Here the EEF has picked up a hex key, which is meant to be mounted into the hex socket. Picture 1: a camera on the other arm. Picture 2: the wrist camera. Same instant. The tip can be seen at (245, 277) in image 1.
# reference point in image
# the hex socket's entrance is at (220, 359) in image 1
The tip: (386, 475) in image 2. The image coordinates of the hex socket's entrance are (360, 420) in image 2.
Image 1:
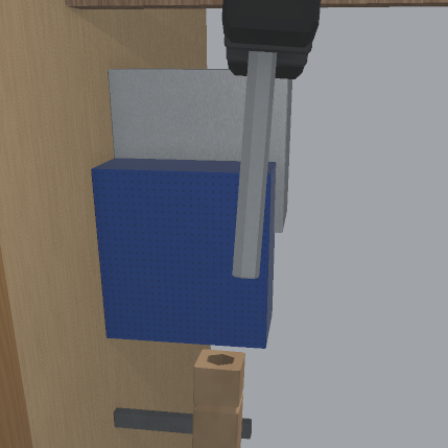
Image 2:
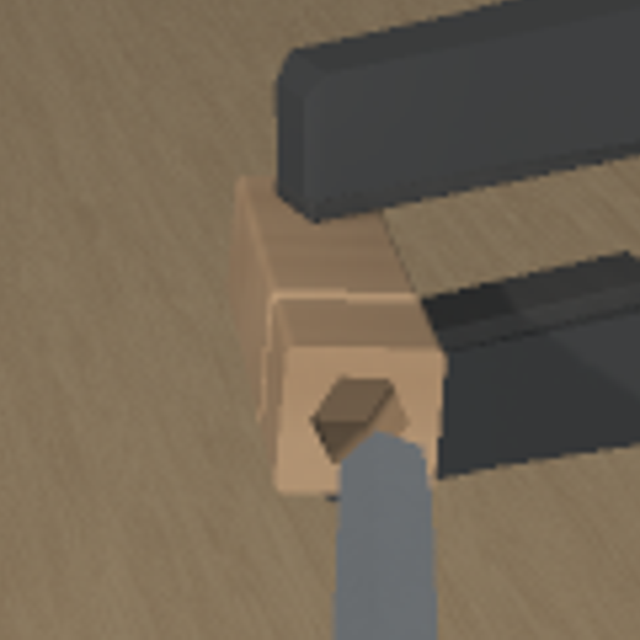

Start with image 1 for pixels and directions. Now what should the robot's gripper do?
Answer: Tilt the hex key's rear end 9 deg closer to the camera, pivoting on its tip. Turn it 14 deg counterclockwise, as seen from its rear end. Move the hex key 3.1 mm left and 0.7 mm closer to the camera. Then guide it straight in.
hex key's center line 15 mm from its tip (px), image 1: (254, 168)
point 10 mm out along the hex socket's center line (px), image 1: (222, 293)
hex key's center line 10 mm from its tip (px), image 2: (386, 592)
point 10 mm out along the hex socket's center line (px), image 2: (395, 525)
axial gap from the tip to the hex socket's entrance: 12.2 mm
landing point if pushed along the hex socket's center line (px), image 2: (343, 353)
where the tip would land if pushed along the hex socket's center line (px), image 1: (241, 358)
